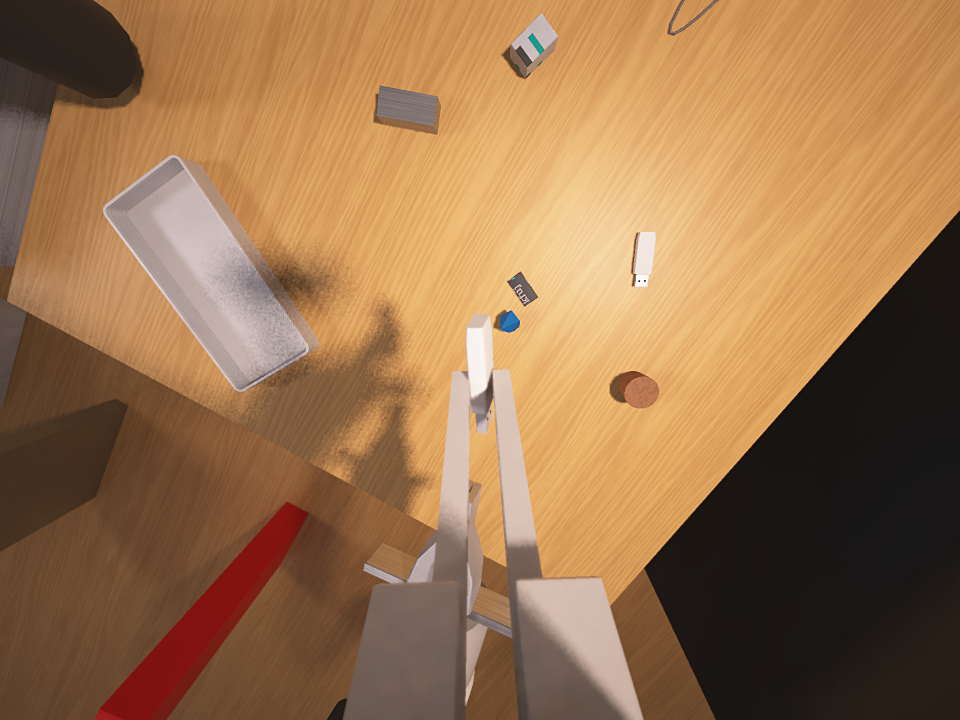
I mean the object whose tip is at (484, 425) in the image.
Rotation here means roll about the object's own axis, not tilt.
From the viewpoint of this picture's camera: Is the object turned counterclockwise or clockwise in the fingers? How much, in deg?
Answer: Clockwise, 14 deg

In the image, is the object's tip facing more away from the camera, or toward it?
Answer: Away
